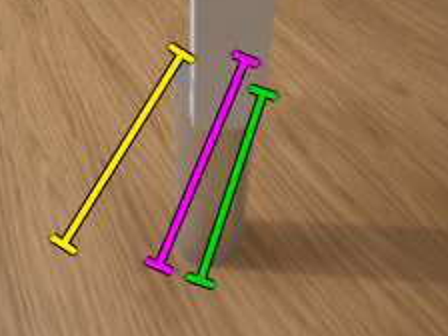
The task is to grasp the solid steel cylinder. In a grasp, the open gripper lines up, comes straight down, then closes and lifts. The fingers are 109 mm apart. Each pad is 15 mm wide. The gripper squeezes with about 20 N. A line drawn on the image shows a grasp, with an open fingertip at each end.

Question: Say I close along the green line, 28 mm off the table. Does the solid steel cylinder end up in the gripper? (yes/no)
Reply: yes
